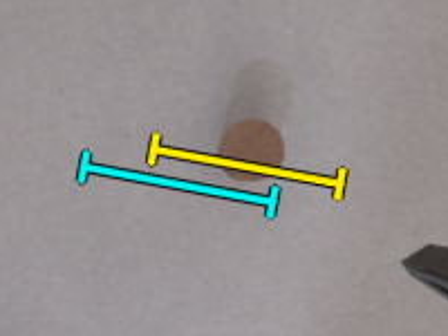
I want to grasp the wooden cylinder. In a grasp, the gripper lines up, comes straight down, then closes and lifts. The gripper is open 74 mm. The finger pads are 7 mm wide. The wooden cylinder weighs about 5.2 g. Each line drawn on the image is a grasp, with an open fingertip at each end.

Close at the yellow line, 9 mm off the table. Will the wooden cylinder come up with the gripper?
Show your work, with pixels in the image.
Open fingertips: [153, 149] and [340, 183]
Way in: clear.
The fingers overlap it by 11 mm from their tips.
Width at the pads: 22 mm
Once gripped, the pads press on it about 10° from head-on.
Weight: about 5.2 g
Center of mass: [249, 152], 6 mm horizontally from the middle of where it's gripped
The pads can hold that.
Answer: Yes
